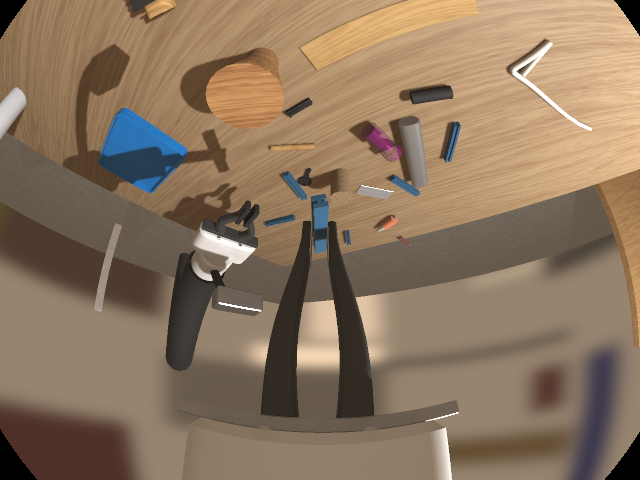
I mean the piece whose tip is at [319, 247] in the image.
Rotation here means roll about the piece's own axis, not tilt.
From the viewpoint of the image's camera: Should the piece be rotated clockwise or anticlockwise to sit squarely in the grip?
Clockwise

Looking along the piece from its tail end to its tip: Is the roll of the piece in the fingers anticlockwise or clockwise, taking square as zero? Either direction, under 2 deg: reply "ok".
Anticlockwise

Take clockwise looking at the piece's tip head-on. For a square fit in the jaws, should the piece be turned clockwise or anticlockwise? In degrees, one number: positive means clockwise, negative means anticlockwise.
-14.3
